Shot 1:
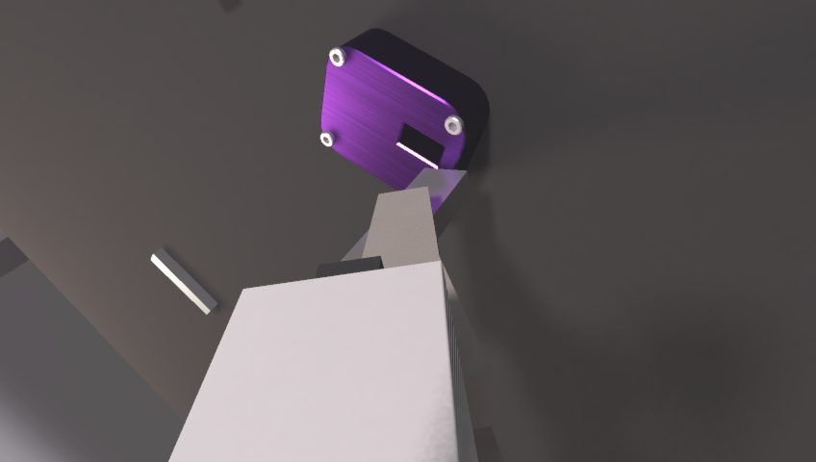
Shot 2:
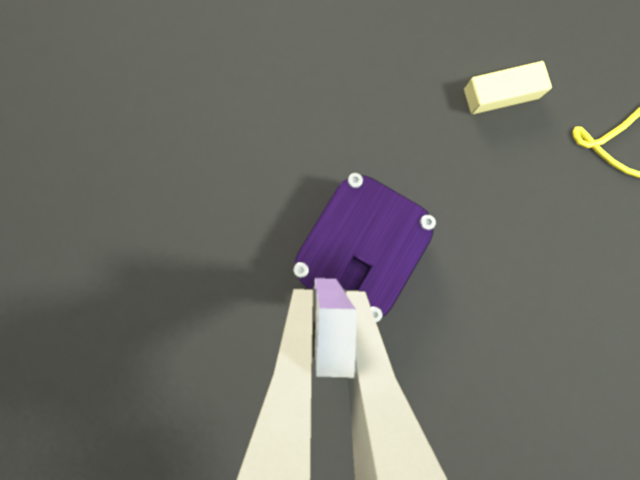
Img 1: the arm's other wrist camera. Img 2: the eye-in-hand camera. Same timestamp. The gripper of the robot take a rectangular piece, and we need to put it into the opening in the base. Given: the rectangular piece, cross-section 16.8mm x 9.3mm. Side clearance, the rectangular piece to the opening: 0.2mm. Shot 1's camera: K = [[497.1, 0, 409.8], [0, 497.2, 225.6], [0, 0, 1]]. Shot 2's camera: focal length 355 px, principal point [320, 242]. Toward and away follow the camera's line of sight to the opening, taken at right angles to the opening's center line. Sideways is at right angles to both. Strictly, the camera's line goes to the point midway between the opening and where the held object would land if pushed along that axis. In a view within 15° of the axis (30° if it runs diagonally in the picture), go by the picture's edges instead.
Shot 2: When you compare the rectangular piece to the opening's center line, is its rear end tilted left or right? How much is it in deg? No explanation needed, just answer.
2.9° right

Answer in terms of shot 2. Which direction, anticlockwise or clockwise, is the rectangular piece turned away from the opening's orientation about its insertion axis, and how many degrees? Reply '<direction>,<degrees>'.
anticlockwise,28.8

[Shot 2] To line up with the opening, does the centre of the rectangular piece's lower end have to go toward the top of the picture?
yes

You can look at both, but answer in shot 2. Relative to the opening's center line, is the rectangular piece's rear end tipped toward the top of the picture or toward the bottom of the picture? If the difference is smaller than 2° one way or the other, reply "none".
down

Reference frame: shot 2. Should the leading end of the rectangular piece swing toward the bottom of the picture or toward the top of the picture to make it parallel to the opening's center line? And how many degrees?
6.0° down
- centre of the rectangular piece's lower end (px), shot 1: [447, 180]
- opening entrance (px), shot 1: [420, 145]
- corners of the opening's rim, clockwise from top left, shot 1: [403, 123], [443, 147], [436, 167], [397, 143]
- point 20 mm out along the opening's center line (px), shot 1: [389, 174]
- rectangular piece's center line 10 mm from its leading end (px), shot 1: [435, 194]
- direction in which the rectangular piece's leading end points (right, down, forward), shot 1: [0.45, -0.55, 0.70]
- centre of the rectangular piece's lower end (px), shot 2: [324, 297]
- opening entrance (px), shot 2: [353, 277]
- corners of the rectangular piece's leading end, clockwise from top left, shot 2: [315, 278], [335, 279], [334, 316], [313, 316]
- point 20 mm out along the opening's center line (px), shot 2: [357, 277]
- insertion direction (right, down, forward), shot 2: [0.02, 0.10, 0.99]
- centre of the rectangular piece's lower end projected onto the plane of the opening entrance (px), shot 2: [324, 297]
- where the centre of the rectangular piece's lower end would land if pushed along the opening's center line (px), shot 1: [448, 178]
